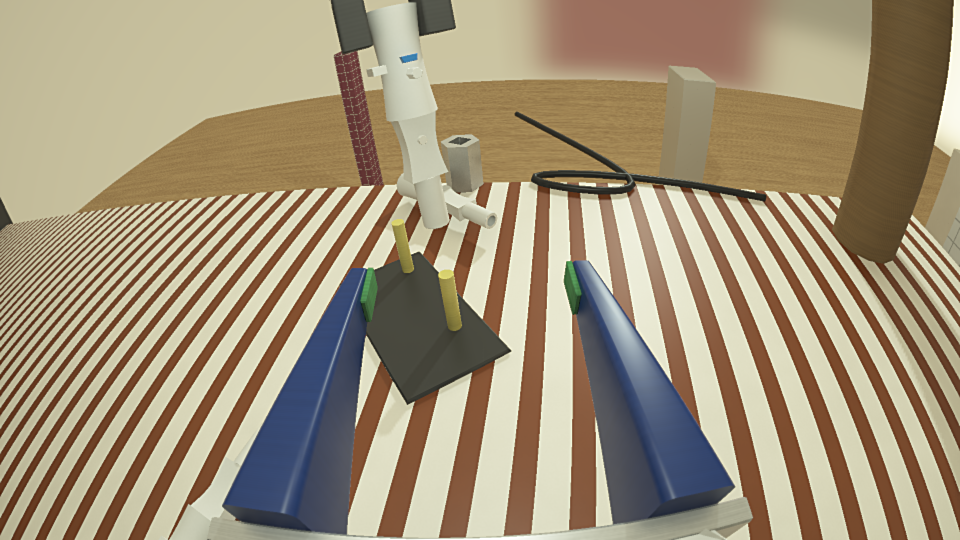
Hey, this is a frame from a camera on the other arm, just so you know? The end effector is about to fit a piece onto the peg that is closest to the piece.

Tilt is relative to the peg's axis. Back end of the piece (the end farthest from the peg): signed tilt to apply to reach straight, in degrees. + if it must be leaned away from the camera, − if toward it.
-7.4°
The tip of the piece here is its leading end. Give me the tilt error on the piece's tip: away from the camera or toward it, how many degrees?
Toward the camera, 7.4°
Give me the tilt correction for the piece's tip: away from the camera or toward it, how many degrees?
Away from the camera, 7.4°
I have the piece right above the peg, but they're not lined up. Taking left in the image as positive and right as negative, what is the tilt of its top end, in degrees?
3.5°
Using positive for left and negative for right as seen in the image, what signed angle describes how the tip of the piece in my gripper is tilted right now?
-3.5°
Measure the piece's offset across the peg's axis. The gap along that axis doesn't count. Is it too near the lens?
No
